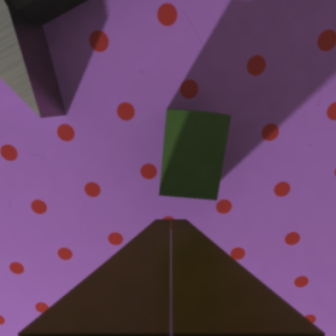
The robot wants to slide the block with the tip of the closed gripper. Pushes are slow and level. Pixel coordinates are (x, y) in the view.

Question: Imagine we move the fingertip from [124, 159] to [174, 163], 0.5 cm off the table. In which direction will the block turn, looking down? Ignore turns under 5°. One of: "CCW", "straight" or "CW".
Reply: CCW
